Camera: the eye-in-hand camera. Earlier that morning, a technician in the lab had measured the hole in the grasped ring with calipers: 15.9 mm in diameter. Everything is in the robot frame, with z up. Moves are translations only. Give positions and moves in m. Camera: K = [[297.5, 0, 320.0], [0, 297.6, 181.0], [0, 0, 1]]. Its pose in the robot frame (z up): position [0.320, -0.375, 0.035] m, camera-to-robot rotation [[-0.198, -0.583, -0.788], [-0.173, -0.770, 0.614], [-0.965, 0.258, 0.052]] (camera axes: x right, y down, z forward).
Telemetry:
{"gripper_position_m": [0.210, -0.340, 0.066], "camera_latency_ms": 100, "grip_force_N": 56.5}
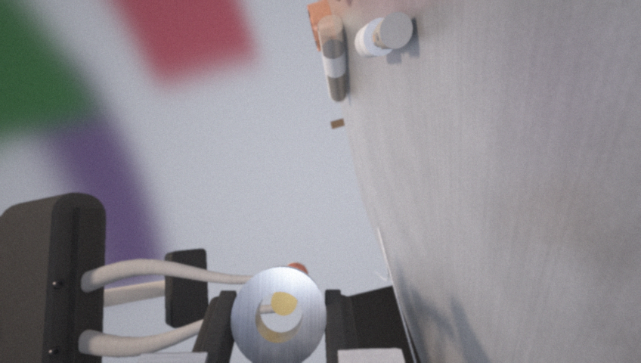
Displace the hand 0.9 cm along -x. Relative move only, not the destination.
[-0.009, 0.000, 0.000]

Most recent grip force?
56.5 N

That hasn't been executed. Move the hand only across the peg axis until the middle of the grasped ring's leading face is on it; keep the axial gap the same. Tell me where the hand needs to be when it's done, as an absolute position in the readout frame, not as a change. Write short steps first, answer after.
Now at [0.210, -0.340, 0.066]
Move by [0.000, 0.001, 0.000]
x: 0.210 + 0.000 = 0.210
y: -0.340 + 0.001 = -0.339
z: 0.066 + 0.000 = 0.066
Answer: [0.210, -0.339, 0.066]
